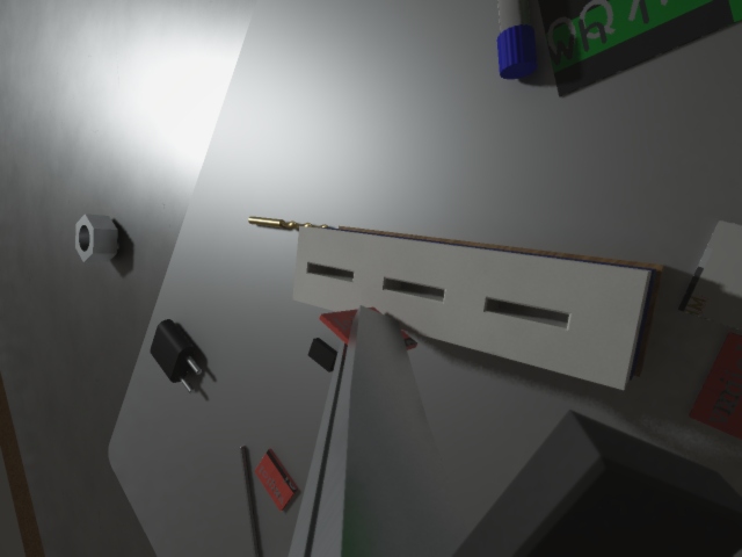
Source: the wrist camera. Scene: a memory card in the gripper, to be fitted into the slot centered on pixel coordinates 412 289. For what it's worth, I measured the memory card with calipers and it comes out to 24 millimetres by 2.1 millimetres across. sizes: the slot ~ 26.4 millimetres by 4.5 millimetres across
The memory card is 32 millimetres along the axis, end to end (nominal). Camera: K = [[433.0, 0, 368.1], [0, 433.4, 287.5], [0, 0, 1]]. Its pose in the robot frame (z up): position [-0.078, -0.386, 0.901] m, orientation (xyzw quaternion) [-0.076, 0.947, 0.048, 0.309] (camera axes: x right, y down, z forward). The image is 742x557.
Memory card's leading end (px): (394, 326)
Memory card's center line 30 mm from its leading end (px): (346, 336)
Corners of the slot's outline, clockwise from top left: (385, 278), (444, 289), (442, 301), (383, 289)
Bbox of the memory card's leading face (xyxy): [371, 306, 418, 347]
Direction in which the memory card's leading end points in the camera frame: [0.58, -0.04, 0.81]
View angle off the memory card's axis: 33°
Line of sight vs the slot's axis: 31°
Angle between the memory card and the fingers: 40°
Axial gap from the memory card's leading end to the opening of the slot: 0.25 cm
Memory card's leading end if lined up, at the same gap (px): (409, 289)
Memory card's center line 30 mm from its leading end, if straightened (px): (345, 337)
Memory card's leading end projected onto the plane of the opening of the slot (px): (397, 325)
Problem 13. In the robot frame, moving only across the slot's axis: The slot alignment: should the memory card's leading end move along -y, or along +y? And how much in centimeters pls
-y, 1.54 cm
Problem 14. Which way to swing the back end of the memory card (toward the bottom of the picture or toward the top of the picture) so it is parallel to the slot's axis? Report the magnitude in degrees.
0°
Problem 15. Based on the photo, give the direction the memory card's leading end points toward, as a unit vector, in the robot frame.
[0.01, 0.01, -1.00]
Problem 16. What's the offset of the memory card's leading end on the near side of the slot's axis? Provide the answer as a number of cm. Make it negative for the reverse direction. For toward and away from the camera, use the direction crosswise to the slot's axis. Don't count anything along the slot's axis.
-0.93
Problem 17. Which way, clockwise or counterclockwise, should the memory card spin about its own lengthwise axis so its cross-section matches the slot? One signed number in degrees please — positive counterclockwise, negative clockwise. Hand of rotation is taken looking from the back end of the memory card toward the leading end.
23
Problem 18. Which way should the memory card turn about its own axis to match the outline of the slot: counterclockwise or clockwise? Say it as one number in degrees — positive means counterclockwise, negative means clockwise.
23
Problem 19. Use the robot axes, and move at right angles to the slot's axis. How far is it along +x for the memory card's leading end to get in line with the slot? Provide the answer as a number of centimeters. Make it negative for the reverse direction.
-0.45
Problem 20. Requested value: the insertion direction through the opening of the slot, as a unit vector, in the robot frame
[0.00, 0.00, -1.00]
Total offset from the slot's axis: 1.61 cm
